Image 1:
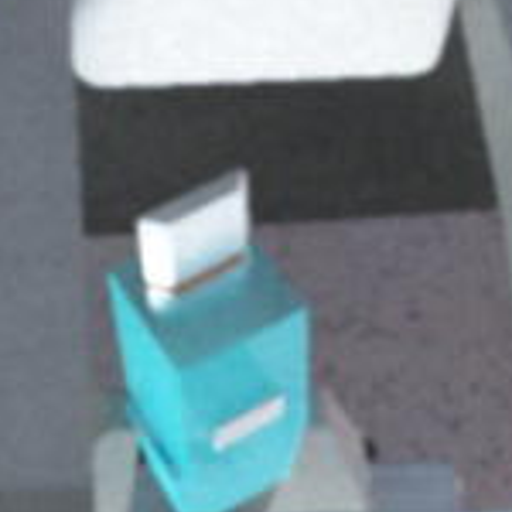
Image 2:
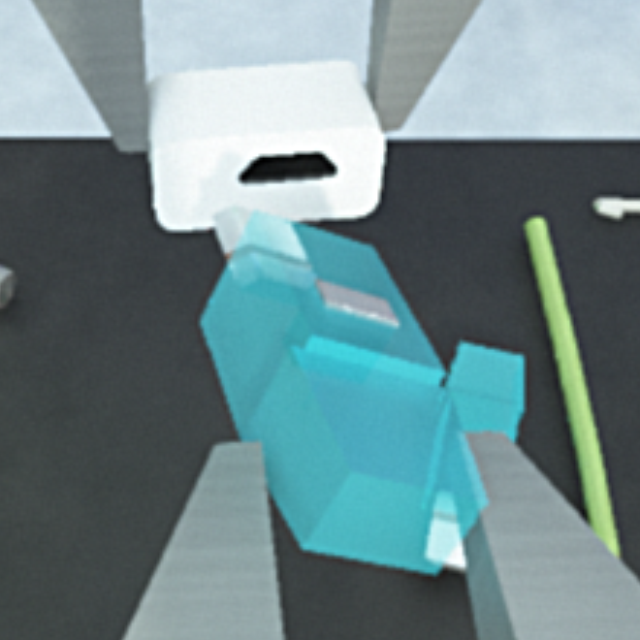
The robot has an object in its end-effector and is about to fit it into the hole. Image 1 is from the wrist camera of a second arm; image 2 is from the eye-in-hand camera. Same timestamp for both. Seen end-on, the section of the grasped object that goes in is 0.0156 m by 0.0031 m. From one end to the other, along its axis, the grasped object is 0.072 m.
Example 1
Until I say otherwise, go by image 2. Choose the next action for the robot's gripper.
Tilt the object's back end 7° to the left and 5° away from the viewer, pivoting on its tip. Roll it 26° anticlockwise, as seen from its back end. Move the object 7.3 mm to the right and 8.8 mm away from the viewer. Then guide it straight in.
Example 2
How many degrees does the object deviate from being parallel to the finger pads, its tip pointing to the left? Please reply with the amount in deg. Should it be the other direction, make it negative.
9
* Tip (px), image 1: (197, 201)
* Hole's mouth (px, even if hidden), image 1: (282, 30)
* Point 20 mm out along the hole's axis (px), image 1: (266, 130)
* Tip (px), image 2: (257, 221)
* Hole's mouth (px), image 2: (288, 167)
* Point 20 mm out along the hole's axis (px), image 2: (306, 234)
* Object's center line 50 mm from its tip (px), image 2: (342, 409)
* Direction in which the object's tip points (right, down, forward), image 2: [-0.19, -0.68, 0.71]
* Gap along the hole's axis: 25.0 mm
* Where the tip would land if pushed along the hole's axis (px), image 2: (238, 136)
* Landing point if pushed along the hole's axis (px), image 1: (209, 82)
